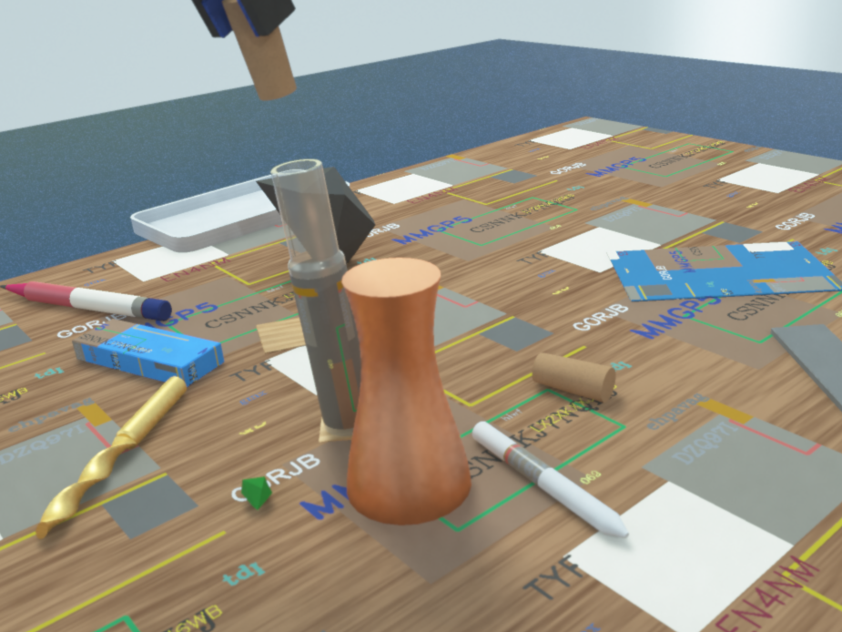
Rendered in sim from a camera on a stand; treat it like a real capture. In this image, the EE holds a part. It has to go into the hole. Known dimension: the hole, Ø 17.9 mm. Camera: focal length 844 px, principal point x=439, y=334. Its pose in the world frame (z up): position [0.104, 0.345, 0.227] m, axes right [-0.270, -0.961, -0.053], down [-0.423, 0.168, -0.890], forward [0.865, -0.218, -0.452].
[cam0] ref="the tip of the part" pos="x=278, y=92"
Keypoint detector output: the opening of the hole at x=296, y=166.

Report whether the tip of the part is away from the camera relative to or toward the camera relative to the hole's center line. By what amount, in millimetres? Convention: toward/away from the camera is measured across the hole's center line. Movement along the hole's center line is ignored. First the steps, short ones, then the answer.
Tip at x=278, y=92, hole at x=296, y=166
Gap along the axis ≈ 31.5 mm
Pushed straight in, it lands at x=293, y=167
Its miss has a component of 0.6 px toward the camera
Scale that way ≈ 0.6 px/mm
Offset = 0.6 / 0.6 = 1.0 mm
Answer: Toward, 1.0 mm

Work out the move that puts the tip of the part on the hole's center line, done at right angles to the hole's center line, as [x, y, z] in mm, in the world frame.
[1.0, -1.1, 0.1]

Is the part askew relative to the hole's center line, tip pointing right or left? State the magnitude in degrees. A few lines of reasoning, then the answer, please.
Tip at x=278, y=92
20 mm back along its center line: x=261, y=44
If it were straight, that would be at x=267, y=42
The difference has a component of 5.9 px left
At about 2.54 px/mm, that's 5.9 / 2.54 = 2.3 mm
Its tail end leans asin(2.3 / 20) = 7° that way, so its tip points right
Answer: Right, 7°

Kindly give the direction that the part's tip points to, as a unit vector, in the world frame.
[0.08, -0.20, -0.98]

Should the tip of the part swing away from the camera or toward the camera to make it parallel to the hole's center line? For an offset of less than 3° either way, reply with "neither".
Toward

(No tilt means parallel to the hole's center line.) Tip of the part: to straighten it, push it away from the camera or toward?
Toward

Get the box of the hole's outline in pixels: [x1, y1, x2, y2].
[275, 160, 316, 173]

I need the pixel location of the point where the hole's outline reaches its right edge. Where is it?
x=316, y=162

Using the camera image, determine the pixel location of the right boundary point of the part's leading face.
x=296, y=87

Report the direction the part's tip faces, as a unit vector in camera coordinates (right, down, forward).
[0.22, 0.81, 0.55]
